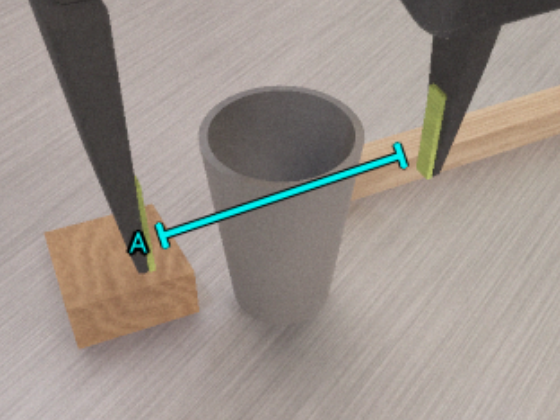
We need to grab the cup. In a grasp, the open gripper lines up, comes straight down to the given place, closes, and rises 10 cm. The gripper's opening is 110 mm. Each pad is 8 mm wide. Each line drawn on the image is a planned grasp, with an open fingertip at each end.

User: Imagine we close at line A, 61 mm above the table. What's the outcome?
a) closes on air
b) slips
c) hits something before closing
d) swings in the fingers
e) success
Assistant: e
